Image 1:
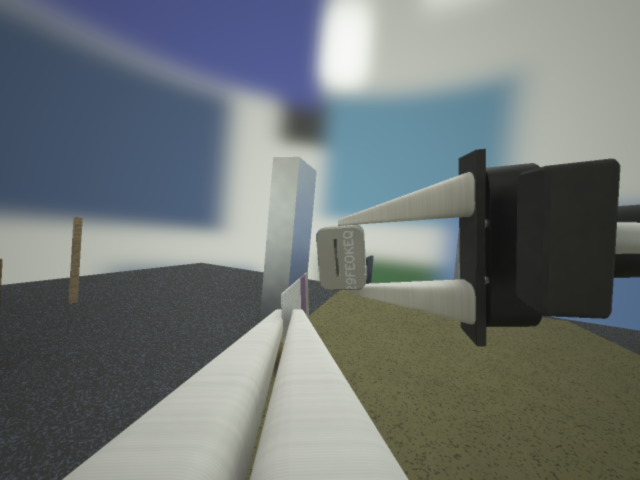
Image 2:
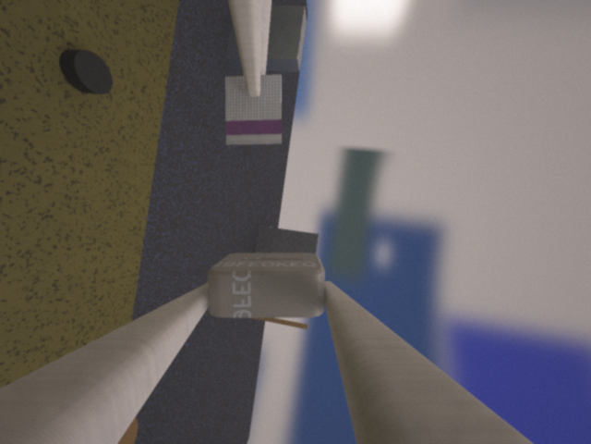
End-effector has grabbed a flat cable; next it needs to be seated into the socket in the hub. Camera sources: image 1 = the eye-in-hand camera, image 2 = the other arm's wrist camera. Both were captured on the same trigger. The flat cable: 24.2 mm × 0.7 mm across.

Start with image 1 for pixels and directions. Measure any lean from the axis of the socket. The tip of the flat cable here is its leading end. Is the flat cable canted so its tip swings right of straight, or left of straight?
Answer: Right
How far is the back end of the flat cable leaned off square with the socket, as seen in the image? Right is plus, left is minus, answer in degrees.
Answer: -2.1°
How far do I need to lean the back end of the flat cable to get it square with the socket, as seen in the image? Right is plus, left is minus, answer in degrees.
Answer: 2.1°
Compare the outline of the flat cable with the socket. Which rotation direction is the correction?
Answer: Counterclockwise
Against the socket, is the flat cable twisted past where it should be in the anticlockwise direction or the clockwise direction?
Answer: clockwise
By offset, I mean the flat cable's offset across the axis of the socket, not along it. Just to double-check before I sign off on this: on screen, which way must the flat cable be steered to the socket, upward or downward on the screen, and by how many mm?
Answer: Upward, 9 mm
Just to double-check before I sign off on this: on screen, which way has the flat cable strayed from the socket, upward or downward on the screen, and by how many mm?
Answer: Downward, 9 mm
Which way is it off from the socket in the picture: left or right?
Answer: Left
